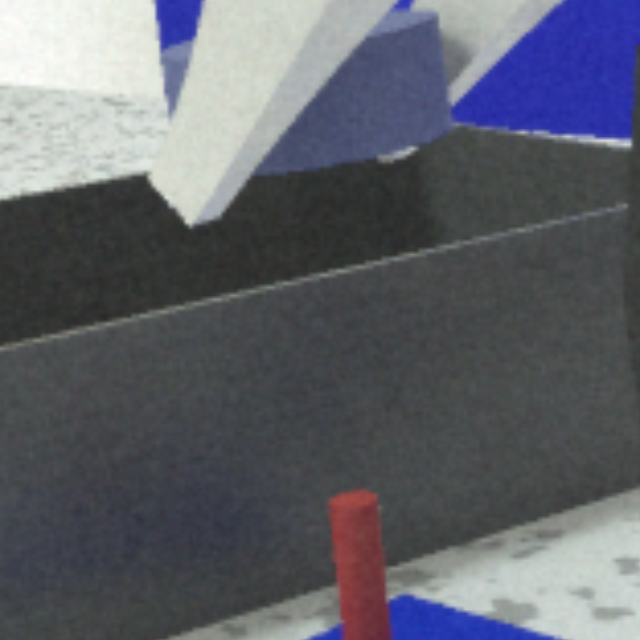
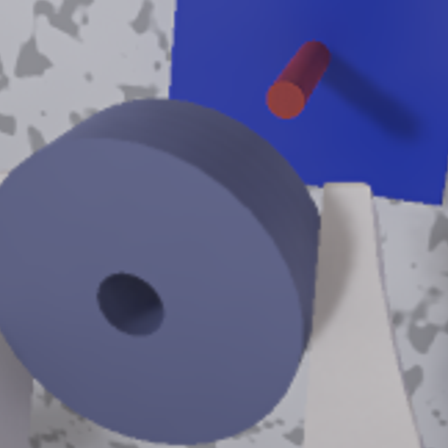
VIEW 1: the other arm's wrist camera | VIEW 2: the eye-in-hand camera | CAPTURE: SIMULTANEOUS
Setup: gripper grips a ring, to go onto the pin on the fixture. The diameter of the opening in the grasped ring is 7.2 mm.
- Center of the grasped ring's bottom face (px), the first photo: [315, 145]
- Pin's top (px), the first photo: [353, 499]
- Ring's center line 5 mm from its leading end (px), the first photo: [310, 106]
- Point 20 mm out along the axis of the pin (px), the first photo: [337, 351]
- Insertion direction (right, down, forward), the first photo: [0.10, 0.99, 0.12]
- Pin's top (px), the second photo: [285, 100]
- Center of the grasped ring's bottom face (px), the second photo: [178, 245]
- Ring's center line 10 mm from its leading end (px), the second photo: [146, 285]
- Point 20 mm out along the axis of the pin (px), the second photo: [256, 143]
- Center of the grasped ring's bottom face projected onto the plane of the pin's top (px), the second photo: [269, 113]
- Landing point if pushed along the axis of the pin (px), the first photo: [354, 509]

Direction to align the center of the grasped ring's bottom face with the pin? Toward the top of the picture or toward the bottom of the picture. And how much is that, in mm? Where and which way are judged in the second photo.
2.3 mm up

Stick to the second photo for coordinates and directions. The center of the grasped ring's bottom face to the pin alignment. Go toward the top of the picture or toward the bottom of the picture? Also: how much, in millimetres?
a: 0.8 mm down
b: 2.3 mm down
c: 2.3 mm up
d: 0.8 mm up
c

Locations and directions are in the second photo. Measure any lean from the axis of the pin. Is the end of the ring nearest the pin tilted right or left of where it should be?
right

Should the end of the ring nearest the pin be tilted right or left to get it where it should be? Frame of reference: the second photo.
left

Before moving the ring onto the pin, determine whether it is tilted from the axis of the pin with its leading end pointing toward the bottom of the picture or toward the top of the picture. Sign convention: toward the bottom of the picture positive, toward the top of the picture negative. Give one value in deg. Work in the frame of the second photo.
2

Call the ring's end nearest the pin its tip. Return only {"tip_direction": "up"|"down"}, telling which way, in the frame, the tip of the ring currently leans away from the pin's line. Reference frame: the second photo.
{"tip_direction": "down"}

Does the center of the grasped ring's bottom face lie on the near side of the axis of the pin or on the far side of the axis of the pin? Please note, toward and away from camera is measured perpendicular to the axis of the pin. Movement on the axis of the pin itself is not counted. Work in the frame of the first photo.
Near side
